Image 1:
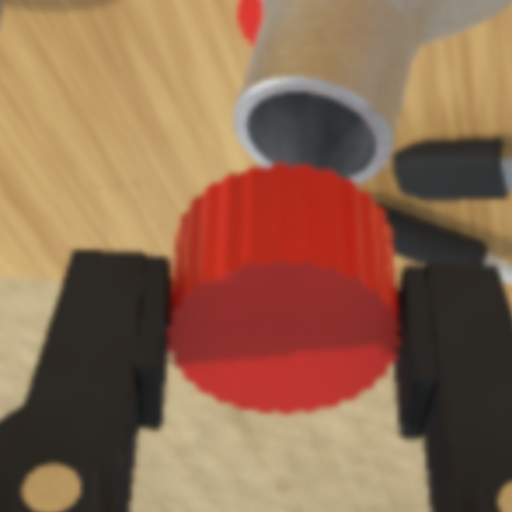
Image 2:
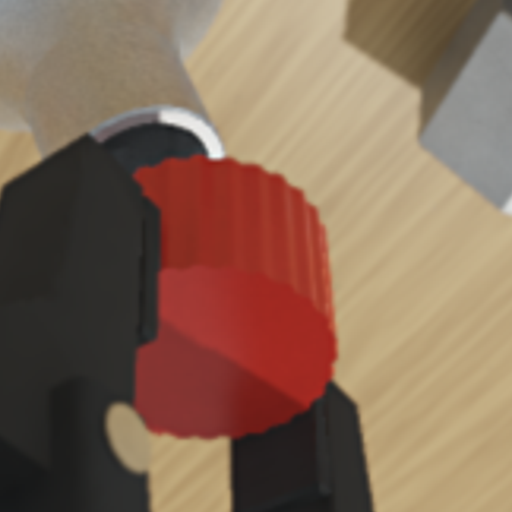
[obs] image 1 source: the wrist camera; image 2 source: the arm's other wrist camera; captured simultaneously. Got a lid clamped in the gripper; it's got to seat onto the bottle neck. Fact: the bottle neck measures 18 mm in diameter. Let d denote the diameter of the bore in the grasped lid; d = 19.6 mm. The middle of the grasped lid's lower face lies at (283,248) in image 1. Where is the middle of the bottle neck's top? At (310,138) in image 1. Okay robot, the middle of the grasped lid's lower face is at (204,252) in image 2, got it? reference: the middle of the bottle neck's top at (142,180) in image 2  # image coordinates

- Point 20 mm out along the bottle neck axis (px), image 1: (268,292)
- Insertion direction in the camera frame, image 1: [0.24, -0.88, 0.41]
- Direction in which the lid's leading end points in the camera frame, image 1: [0.01, -0.79, 0.61]
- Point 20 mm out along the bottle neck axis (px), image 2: (204,324)
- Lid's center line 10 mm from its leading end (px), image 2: (204,331)
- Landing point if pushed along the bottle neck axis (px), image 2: (164,164)
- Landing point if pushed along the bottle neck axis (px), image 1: (308,153)
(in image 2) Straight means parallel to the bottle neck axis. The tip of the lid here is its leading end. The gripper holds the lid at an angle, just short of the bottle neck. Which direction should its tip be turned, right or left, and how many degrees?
Left, 17 degrees
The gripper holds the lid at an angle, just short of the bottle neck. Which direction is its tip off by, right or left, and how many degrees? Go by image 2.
Right, 17 degrees
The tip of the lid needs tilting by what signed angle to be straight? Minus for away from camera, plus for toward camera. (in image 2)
+8°
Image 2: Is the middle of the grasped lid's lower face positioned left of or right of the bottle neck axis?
Right
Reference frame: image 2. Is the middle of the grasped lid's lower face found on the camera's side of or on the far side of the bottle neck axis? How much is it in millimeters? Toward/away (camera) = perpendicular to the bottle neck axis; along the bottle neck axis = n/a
0.9 mm to the camera's side
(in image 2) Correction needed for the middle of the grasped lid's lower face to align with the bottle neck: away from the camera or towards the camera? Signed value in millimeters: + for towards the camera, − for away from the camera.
-0.9
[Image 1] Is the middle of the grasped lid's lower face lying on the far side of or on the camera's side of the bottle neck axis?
Far side
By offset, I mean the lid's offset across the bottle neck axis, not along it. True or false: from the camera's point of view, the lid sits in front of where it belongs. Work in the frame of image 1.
False
